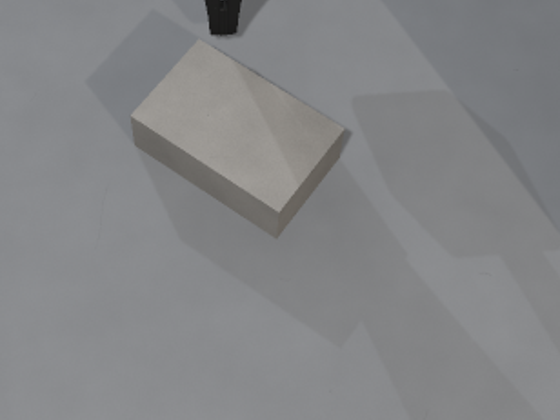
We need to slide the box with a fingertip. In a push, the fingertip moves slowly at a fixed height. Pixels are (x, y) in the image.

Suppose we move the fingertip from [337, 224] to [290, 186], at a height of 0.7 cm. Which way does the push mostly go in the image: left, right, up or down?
left

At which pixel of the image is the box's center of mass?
[237, 137]

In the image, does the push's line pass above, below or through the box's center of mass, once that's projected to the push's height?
Through it

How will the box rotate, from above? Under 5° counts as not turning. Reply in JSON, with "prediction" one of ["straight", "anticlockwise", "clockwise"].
{"prediction": "straight"}
